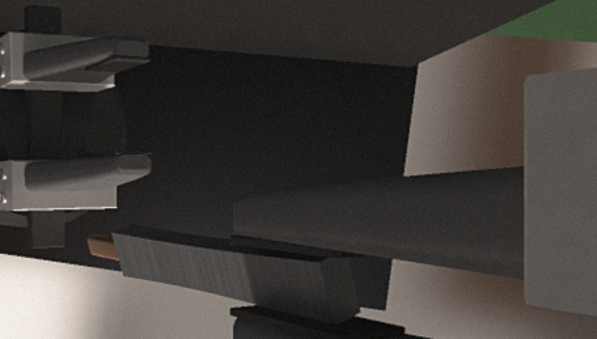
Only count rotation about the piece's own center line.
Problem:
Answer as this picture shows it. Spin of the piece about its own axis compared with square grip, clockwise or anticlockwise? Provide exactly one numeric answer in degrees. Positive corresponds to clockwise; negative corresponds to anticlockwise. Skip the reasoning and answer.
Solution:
-18

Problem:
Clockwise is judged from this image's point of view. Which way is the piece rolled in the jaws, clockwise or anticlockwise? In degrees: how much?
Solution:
anticlockwise, 18°

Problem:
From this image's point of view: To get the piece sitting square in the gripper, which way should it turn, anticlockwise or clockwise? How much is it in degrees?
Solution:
clockwise, 18°

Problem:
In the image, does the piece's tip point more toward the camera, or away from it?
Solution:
away

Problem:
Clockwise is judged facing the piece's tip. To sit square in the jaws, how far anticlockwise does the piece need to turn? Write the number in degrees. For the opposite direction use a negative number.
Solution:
+18
